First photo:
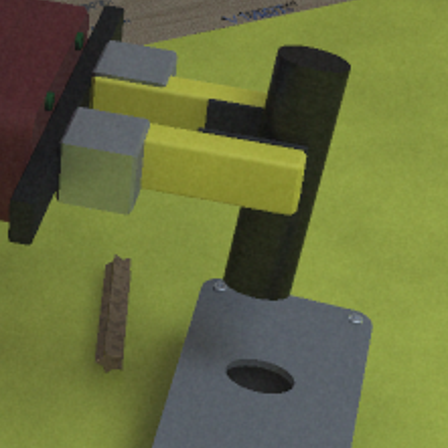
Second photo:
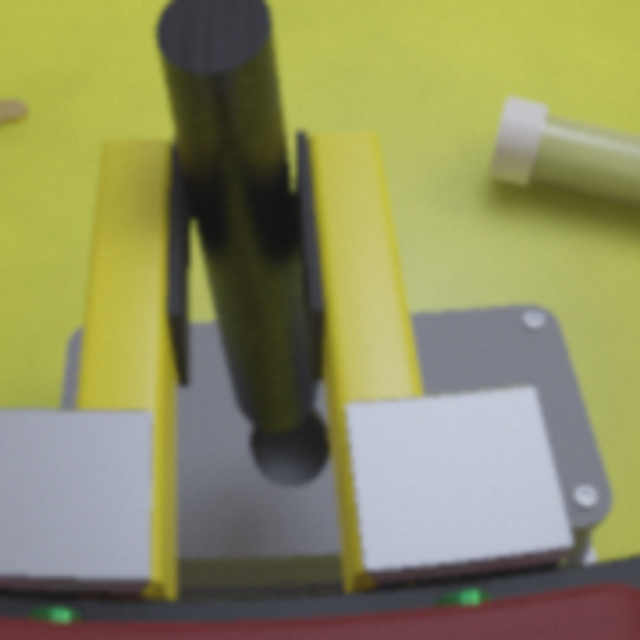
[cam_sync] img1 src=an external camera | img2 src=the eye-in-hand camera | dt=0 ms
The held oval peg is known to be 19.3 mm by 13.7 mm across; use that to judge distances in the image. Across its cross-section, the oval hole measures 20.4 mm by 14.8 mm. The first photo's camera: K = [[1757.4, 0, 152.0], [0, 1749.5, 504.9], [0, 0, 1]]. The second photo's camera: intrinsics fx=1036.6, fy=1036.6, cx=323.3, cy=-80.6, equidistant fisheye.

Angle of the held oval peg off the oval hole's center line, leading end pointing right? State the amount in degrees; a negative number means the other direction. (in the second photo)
6.0
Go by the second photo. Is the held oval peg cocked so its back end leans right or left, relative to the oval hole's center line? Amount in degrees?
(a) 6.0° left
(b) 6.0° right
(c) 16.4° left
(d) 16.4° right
a
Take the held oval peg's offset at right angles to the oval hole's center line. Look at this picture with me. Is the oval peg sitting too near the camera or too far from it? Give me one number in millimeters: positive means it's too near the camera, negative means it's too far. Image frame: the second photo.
+7.1 mm
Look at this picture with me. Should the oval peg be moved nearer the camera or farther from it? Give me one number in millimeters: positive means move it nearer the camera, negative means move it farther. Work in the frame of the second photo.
-7.1 mm
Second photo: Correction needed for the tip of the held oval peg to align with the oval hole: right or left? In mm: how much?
2.4 mm right
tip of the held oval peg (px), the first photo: (256, 285)
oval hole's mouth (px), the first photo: (260, 376)
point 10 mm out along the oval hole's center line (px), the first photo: (266, 349)
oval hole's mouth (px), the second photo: (290, 440)
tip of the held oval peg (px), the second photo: (275, 382)
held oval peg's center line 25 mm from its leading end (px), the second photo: (256, 278)
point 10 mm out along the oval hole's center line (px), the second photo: (290, 411)
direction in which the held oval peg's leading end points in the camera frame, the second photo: [0.07, 0.88, 0.47]
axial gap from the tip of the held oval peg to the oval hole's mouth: 28.7 mm
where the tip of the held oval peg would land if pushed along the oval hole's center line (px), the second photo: (276, 473)
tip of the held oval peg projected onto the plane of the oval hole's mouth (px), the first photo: (238, 364)
